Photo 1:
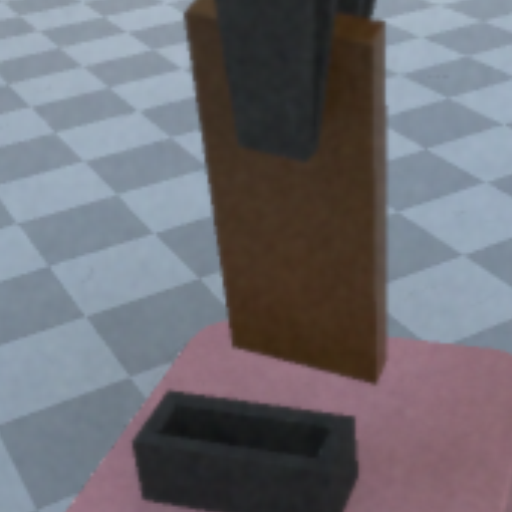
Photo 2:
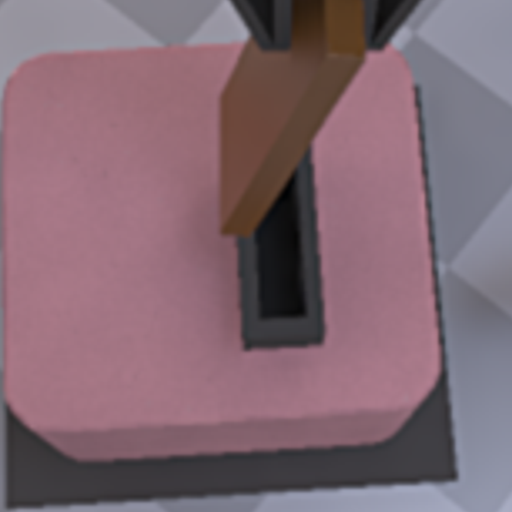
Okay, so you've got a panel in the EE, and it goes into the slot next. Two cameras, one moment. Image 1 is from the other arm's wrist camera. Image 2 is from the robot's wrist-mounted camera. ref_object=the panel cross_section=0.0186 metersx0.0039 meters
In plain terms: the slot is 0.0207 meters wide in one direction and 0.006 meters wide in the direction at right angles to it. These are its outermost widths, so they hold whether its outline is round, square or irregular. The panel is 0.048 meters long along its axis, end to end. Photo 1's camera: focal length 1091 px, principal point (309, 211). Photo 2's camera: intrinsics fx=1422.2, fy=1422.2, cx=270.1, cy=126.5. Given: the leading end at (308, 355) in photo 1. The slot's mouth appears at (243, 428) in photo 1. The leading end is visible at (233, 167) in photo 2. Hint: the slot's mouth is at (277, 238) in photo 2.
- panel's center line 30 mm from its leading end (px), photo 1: (294, 165)
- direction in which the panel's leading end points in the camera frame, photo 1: [0.05, 0.74, 0.67]
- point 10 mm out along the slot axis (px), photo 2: (279, 218)
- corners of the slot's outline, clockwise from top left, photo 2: (250, 163), (295, 161), (306, 316), (259, 318)
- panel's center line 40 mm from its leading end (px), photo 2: (320, 12)
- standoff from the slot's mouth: 8.5 mm
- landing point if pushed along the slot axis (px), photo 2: (234, 185)
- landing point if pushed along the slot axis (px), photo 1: (313, 411)
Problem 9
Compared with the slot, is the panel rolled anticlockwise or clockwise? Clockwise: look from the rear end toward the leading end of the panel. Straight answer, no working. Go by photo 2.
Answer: clockwise
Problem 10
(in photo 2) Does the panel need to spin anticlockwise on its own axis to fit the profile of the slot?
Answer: yes
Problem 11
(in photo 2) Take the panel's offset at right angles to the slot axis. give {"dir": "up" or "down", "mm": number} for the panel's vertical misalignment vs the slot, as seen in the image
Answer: {"dir": "up", "mm": 7.1}
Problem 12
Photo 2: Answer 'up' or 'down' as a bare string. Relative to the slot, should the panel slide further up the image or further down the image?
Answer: down
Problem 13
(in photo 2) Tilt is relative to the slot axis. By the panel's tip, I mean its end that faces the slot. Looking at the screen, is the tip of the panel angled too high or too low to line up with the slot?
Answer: Too low
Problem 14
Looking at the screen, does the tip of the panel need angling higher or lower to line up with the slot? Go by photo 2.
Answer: Higher
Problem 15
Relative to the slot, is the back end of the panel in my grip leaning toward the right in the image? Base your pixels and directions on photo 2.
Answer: Yes
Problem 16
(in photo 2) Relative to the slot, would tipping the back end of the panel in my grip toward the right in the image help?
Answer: No
